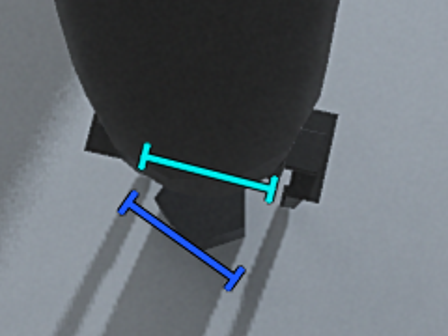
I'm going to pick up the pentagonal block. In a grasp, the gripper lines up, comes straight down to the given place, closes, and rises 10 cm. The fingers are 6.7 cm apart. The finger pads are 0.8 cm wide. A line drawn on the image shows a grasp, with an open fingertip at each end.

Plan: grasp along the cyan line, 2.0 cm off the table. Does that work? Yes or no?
Yes
